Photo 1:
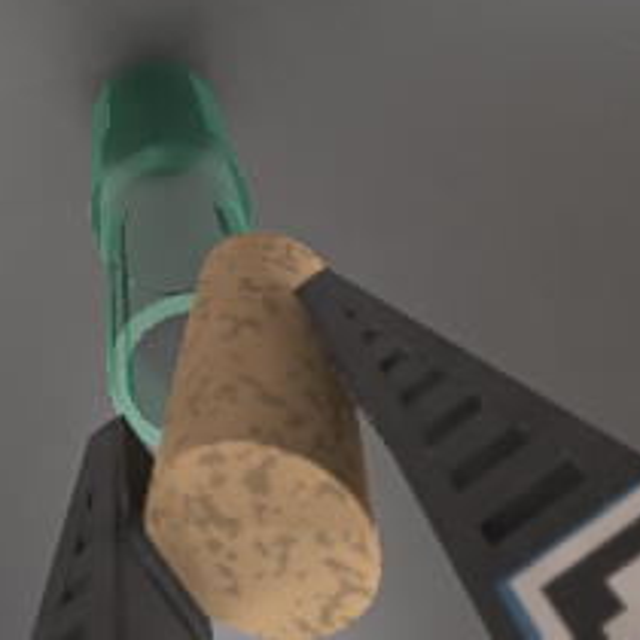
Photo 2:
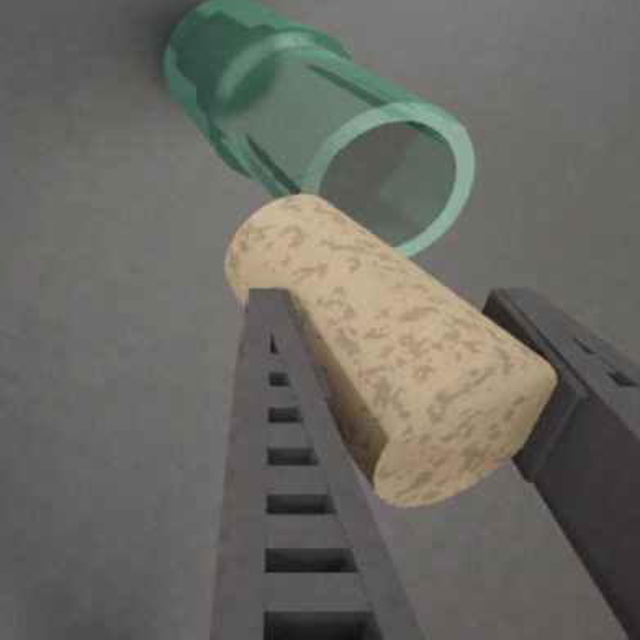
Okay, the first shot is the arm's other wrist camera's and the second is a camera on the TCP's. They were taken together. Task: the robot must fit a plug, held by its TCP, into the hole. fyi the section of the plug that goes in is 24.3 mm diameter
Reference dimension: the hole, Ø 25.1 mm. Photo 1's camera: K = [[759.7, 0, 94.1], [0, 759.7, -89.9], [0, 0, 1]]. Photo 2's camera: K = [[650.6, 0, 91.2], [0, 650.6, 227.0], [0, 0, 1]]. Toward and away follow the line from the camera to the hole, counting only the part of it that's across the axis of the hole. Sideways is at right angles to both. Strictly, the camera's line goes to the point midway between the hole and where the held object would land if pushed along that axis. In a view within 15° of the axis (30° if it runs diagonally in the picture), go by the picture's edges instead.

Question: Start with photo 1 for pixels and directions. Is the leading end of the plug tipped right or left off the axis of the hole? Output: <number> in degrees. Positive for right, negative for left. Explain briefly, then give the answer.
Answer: Leading end at (266, 293)
30 mm back along its center line: (261, 448)
If it were straight, that would be at (317, 446)
The difference has a component of 54.5 px left
At about 7.93 px/mm, that's 54.5 / 7.93 = 6.9 mm
Its back end leans asin(6.9 / 30) = 13° that way, so its leading end points right
Answer: 13
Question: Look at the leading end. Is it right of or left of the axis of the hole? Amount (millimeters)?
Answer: right, 14.5 mm
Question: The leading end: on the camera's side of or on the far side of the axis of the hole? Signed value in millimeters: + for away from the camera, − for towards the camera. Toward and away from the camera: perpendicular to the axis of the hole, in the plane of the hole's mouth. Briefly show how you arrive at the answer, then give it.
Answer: Photo 1: leading end at (266, 293), hole at (198, 375)
Photo 2: leading end at (282, 250), hole at (386, 189)
Let g be the gap along the axis, d the offset away from photo 1's camera, and s the offset to the right in photo 1
s ≈ 14.5 mm
In photo 1 it looks -10.1 mm out along the axis: 0.65 g + 0.76 d - 0.05 s = -10.1
In photo 2 it looks 18.7 mm across the axis (down is positive): -0.97 d + 0.25 s = 18.7
Solving: g = 3.7 mm, d = -15.5 mm
Answer: -15.5
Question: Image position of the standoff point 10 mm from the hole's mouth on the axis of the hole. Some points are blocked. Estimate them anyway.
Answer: (206, 422)
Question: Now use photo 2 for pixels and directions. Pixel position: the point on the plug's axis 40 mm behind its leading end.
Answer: (452, 422)
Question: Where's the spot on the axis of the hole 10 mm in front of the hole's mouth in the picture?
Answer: (417, 213)
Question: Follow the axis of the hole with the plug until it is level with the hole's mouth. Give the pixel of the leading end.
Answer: (274, 239)
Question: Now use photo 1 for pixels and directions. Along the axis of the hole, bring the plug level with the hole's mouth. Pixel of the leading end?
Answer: (261, 278)
